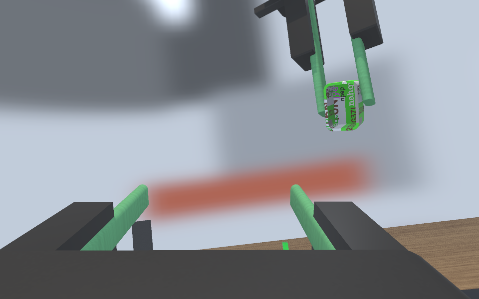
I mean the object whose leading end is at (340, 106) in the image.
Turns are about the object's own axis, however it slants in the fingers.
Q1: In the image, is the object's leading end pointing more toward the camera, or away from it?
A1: toward

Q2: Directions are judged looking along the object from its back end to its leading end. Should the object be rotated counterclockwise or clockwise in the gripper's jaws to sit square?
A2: clockwise

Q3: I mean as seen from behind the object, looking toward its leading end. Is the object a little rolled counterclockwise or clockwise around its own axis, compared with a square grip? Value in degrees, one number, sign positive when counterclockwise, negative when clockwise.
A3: 10
